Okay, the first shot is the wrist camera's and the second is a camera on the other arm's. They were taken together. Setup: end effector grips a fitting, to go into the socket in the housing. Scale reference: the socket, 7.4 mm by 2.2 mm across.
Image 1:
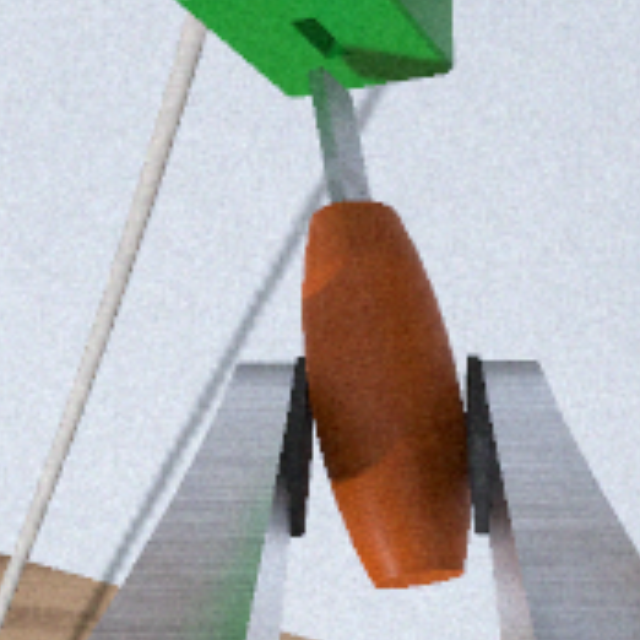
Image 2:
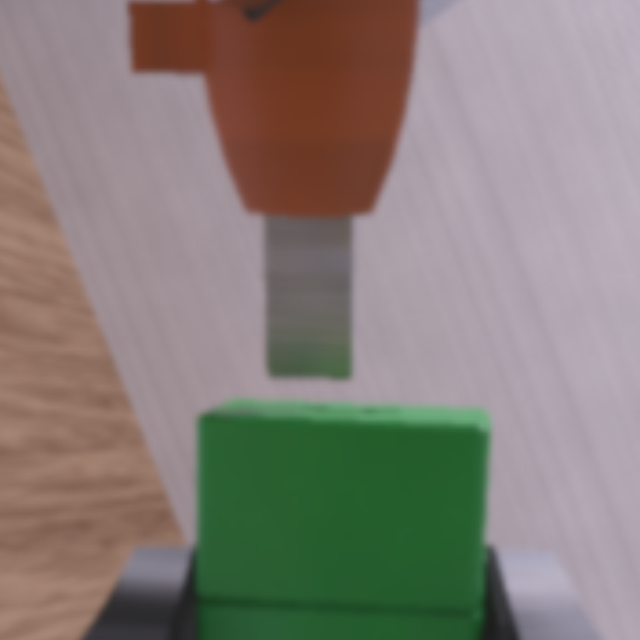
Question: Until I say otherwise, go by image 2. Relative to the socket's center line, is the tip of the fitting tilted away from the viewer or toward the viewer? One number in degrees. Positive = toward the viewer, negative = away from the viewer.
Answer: -10
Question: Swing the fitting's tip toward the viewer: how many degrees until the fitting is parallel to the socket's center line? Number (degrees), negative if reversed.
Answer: 10
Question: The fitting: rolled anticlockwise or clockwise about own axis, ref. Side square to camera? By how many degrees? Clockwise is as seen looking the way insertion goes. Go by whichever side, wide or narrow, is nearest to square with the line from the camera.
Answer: clockwise, 7°
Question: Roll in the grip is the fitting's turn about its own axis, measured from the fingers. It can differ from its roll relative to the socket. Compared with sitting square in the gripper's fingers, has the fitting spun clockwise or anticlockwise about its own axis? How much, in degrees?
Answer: anticlockwise, 21°
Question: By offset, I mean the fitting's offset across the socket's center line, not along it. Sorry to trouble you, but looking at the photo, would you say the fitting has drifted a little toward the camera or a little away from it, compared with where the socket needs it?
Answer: away
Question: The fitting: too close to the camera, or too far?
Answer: Too far
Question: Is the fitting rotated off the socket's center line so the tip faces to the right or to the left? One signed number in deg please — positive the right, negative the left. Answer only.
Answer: 2
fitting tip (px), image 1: (330, 83)
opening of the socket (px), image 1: (321, 38)
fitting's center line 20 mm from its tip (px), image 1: (371, 315)
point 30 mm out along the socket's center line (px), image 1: (321, 409)
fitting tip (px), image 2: (310, 376)
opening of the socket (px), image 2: (350, 410)
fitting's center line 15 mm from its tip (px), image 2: (308, 167)
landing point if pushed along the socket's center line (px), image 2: (309, 408)
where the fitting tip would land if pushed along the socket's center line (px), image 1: (330, 55)
